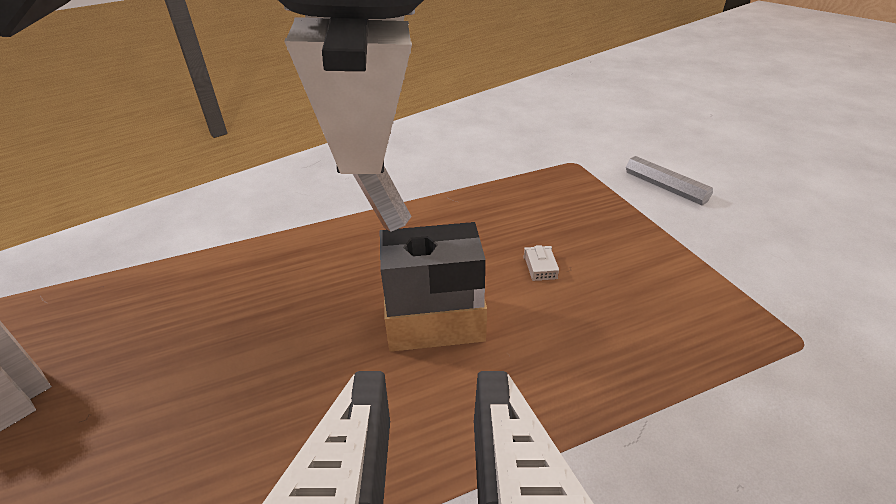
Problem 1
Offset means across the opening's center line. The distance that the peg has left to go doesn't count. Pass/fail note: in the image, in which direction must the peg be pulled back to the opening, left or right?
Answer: Right
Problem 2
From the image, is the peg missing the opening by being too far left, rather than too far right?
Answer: Yes
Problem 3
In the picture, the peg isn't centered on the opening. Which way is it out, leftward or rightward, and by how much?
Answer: Leftward, 10 mm
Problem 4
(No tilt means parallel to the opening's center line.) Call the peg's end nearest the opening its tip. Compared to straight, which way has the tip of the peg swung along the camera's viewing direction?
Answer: Toward the camera
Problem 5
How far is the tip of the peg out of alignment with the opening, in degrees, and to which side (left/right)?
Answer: 21.3 degrees, right
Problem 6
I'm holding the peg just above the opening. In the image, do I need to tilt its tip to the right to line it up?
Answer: No
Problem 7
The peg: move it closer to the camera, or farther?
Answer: Closer
